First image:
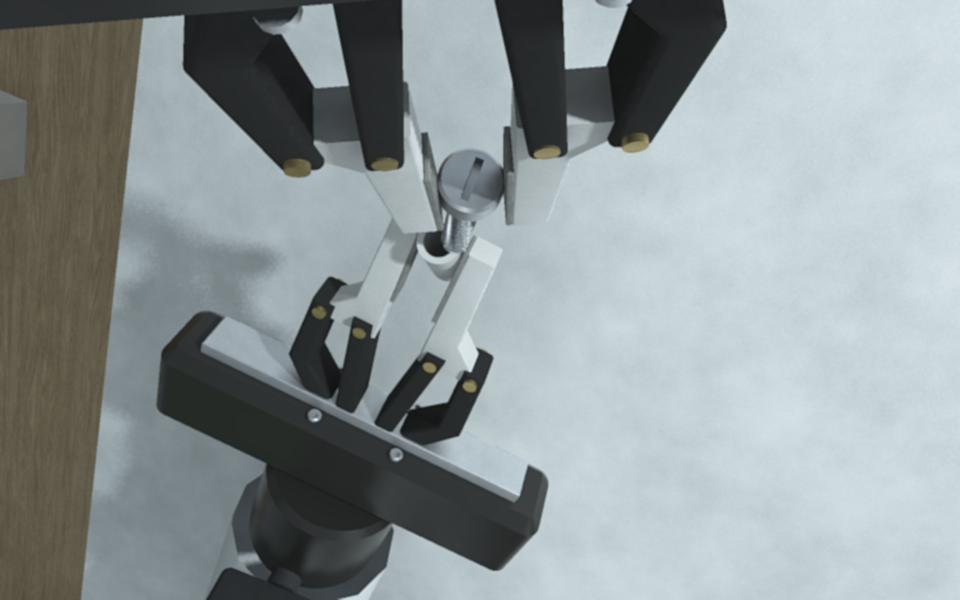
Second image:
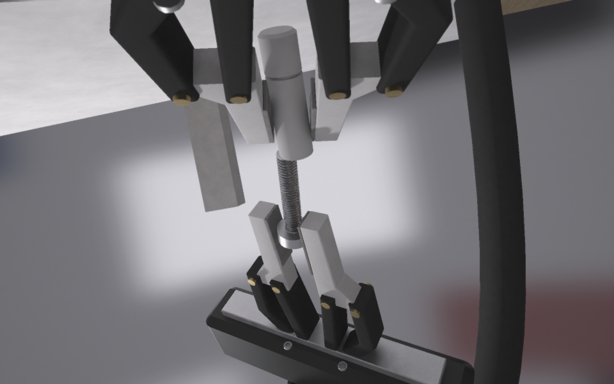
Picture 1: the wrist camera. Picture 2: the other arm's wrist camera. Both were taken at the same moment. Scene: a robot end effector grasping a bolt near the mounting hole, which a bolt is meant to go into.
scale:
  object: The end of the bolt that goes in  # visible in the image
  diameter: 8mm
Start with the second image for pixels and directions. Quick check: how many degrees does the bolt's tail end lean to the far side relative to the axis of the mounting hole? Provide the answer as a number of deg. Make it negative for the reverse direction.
9
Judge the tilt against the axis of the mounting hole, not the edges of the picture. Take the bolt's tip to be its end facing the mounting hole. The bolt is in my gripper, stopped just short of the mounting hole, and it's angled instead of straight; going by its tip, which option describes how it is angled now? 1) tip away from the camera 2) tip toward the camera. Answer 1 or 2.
2
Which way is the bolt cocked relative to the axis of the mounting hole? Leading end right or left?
right
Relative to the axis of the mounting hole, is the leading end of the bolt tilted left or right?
right
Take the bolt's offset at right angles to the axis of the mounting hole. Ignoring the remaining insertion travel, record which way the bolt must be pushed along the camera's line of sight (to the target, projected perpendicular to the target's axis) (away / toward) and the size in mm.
Toward, 3 mm
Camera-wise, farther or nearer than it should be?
Farther
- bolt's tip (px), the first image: (454, 240)
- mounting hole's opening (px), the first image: (438, 242)
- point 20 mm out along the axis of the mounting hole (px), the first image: (432, 228)
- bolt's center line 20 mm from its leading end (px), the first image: (460, 219)
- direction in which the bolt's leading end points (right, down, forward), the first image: [-0.11, 0.20, 0.97]
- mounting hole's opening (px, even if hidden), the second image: (296, 152)
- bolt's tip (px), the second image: (285, 152)
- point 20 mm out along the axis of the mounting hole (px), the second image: (303, 196)
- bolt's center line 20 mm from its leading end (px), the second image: (290, 191)
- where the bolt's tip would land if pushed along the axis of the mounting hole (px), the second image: (285, 151)
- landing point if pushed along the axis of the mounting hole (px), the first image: (455, 241)
